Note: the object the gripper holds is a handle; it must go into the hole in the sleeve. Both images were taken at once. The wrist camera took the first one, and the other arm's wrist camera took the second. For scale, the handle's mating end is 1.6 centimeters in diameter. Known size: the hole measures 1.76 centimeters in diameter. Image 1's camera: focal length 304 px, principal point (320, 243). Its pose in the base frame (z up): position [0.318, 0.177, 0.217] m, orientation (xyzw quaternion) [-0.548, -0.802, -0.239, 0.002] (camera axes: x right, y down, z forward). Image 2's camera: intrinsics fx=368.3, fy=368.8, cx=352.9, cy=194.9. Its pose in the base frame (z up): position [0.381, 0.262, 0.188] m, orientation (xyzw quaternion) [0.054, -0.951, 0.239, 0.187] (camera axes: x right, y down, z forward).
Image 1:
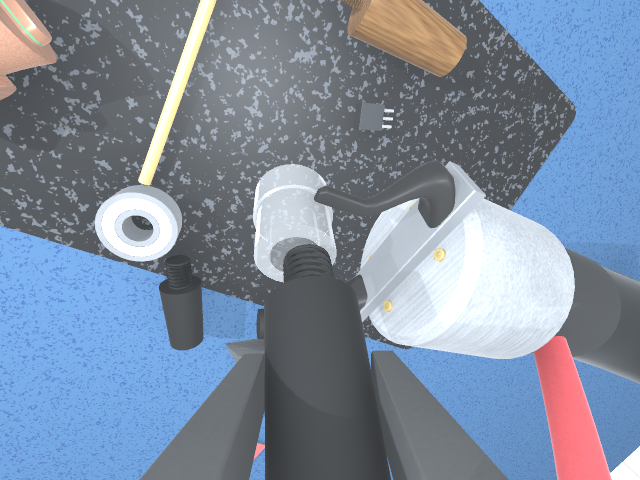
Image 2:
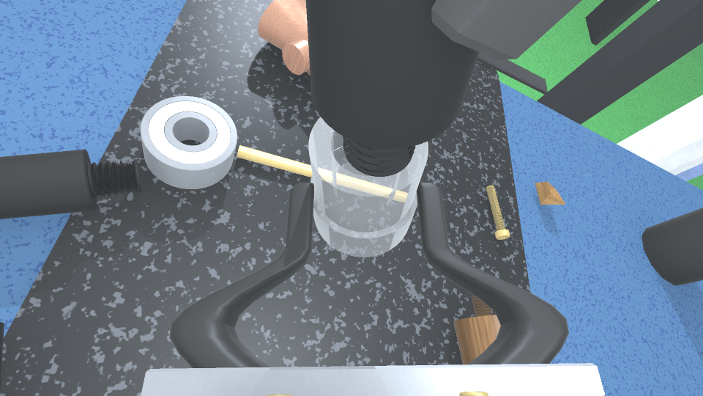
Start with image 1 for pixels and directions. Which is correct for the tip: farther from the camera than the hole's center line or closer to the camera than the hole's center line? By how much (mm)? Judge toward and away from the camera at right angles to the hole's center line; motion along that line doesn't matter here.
0 mm
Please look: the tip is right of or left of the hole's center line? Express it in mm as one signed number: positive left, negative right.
-4
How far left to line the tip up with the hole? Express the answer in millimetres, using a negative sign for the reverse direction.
4
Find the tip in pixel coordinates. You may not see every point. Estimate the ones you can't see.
(307, 260)
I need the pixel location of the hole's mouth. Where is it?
(295, 256)
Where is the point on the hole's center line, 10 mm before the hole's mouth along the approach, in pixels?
(297, 279)
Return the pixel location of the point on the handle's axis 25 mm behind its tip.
(313, 326)
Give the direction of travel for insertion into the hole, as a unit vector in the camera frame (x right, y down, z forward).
[-0.10, -0.68, 0.73]
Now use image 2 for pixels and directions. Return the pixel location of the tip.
(378, 148)
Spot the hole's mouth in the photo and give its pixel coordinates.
(368, 143)
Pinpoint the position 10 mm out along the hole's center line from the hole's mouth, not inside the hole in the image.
(371, 114)
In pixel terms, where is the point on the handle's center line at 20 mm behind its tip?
(387, 80)
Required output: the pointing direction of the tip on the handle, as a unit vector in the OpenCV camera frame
[-0.02, 0.47, 0.88]
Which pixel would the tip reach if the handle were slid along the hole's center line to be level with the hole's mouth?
(377, 154)
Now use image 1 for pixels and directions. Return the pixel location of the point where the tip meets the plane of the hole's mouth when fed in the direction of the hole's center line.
(306, 255)
